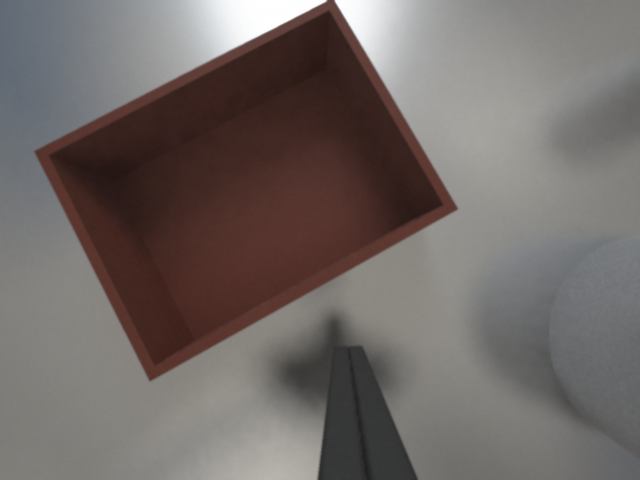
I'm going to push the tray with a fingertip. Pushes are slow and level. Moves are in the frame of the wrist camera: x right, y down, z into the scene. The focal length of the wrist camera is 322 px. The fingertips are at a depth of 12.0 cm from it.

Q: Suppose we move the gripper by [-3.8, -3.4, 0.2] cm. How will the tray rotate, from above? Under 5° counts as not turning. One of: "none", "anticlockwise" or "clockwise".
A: clockwise

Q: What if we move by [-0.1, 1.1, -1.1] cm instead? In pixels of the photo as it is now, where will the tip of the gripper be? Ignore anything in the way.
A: [346, 405]

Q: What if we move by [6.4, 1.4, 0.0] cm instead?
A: [519, 397]
